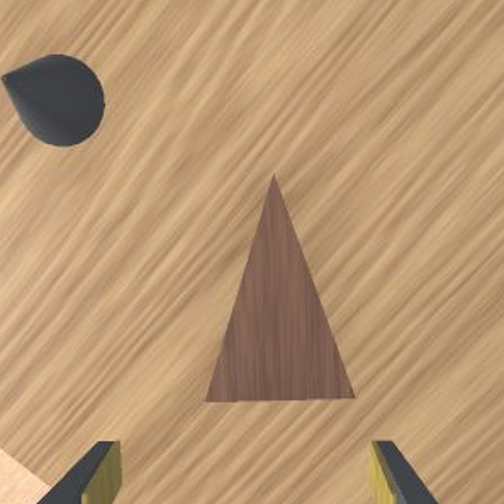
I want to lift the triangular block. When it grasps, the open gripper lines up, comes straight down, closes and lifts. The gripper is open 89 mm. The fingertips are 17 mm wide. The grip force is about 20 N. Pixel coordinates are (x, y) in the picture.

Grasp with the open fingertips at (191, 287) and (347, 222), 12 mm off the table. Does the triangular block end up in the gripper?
Yes.
